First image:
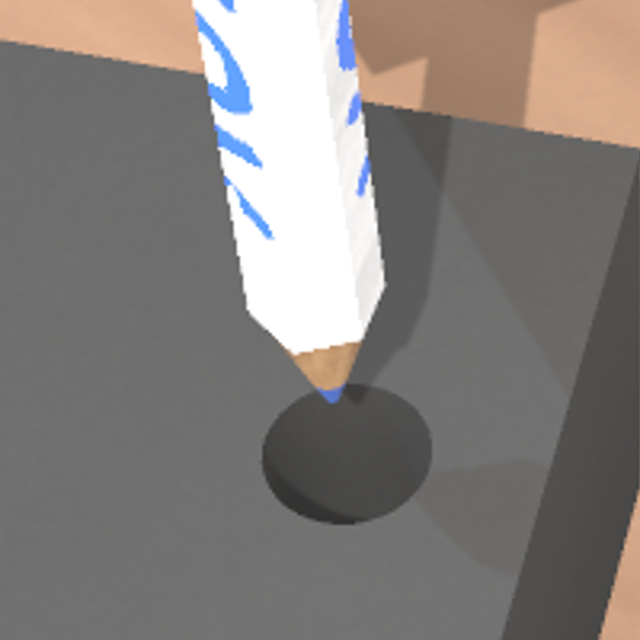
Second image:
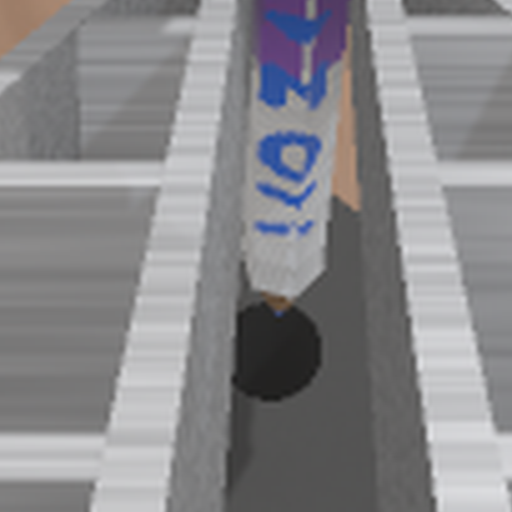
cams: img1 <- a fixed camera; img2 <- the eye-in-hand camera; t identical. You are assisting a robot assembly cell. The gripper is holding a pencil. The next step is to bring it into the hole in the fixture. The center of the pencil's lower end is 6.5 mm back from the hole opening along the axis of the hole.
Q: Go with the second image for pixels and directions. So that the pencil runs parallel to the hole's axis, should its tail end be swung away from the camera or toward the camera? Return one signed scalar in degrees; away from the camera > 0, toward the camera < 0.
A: -1
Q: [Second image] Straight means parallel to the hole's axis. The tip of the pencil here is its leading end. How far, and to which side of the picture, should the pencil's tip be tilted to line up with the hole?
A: 2° to the right
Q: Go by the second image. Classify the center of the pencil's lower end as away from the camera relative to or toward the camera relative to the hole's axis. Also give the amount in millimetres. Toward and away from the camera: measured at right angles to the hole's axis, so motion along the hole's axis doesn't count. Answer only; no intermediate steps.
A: away, 1 mm
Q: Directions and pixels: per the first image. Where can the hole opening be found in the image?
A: (347, 453)
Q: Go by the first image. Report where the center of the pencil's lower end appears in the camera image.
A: (332, 397)
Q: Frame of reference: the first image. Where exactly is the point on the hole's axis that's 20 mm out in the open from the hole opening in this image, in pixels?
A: (326, 230)
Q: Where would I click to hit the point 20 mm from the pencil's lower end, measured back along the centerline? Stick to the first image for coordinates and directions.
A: (298, 174)
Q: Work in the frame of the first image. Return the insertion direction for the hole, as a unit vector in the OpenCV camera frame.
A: [-0.06, 0.68, 0.73]
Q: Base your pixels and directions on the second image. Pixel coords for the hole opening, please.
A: (271, 349)
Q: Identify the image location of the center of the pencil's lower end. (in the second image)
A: (278, 311)
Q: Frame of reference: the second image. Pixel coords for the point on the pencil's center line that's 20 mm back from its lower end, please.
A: (286, 193)
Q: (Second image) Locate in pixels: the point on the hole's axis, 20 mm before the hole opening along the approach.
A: (268, 243)
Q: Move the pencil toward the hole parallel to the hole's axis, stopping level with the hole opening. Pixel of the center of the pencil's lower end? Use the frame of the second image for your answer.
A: (279, 343)
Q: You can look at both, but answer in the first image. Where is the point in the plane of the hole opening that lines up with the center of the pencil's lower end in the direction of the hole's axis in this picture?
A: (339, 465)
